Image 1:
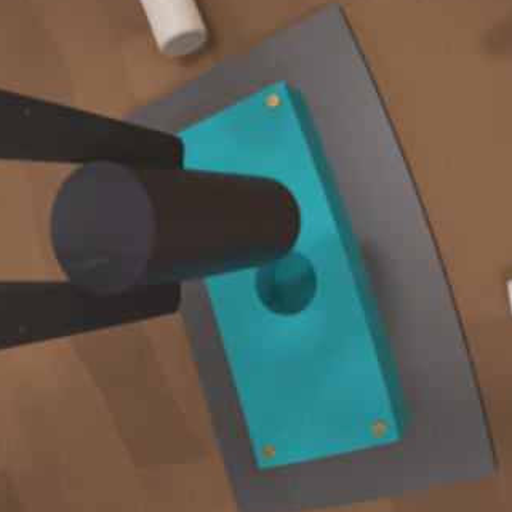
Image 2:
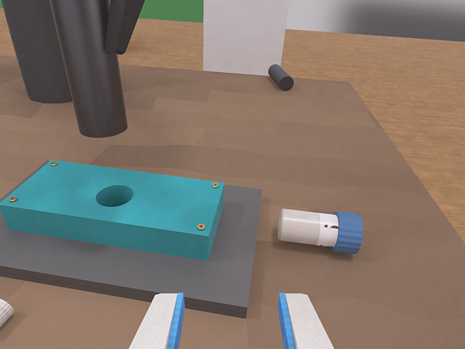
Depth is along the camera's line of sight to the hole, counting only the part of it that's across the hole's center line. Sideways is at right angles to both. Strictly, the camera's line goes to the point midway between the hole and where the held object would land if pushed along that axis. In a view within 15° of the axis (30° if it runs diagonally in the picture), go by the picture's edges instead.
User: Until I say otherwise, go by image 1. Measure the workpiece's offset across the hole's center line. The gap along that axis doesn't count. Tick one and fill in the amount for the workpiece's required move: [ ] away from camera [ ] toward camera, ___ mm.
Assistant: Away from camera, 17.5 mm
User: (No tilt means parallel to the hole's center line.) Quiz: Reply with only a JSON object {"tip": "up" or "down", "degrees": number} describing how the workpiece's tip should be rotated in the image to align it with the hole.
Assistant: {"tip": "down", "degrees": 2}
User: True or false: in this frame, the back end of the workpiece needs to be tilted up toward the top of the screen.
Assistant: True
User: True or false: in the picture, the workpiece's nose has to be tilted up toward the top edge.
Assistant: False
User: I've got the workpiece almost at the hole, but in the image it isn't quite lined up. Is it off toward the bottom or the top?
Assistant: top
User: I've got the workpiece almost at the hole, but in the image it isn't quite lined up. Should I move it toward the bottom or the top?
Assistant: bottom
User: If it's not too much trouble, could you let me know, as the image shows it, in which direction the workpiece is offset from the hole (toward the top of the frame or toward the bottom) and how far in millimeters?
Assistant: Toward the top of the frame, 17.8 mm
